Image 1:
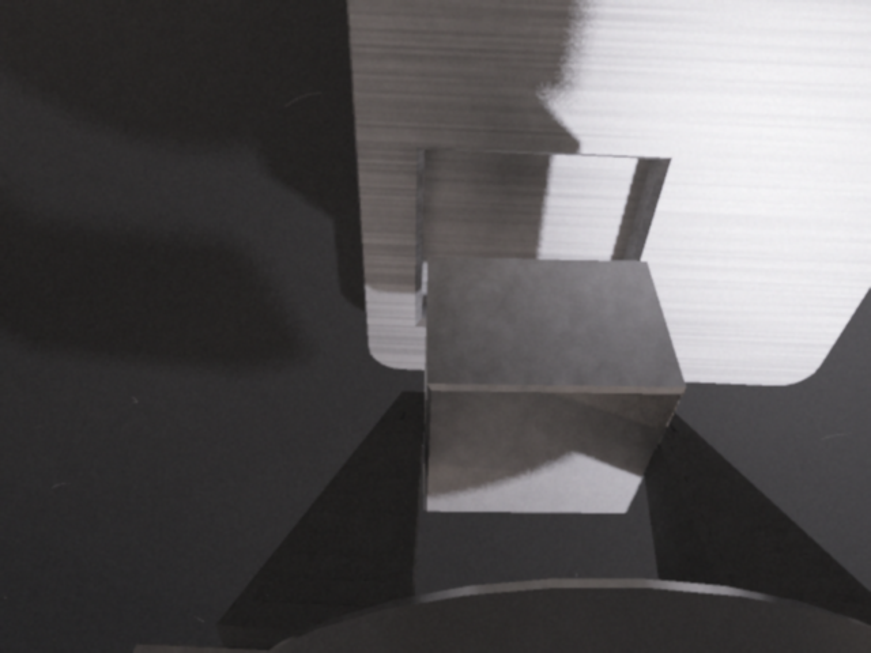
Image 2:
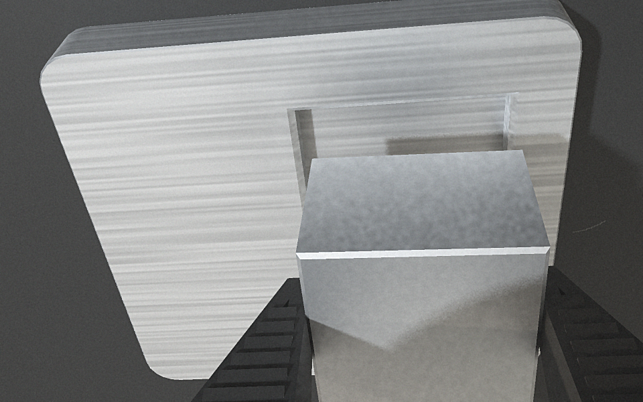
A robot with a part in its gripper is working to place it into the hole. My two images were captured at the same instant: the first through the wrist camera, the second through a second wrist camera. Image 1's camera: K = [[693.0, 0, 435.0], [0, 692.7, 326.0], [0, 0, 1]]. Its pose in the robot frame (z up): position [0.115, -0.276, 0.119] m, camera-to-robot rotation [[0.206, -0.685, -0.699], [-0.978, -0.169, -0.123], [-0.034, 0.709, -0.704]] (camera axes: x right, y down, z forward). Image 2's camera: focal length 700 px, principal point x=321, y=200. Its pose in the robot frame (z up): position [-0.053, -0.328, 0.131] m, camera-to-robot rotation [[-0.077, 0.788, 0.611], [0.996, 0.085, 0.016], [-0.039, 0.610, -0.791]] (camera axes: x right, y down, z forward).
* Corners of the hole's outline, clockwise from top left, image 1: x=423, y=153, x=663, y=163, x=612, y=330, x=420, y=322
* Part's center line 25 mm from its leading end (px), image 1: x=538, y=448
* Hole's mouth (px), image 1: x=528, y=251
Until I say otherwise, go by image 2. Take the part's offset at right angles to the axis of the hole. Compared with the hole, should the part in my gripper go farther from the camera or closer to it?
It should go farther from the camera.
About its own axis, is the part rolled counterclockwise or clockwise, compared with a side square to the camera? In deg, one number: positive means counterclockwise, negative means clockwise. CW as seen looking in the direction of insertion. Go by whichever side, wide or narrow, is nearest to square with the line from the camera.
-0.9
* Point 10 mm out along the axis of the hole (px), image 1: x=531, y=285
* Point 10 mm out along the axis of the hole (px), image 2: x=407, y=223
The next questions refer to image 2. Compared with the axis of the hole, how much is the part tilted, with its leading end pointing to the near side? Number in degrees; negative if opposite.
-2.4
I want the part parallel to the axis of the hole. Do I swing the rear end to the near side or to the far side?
Far side
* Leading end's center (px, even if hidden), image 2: x=417, y=234
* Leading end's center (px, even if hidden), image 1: x=524, y=329
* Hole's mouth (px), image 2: x=404, y=192
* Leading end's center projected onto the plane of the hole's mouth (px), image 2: x=411, y=177
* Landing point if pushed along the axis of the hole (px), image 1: x=519, y=266
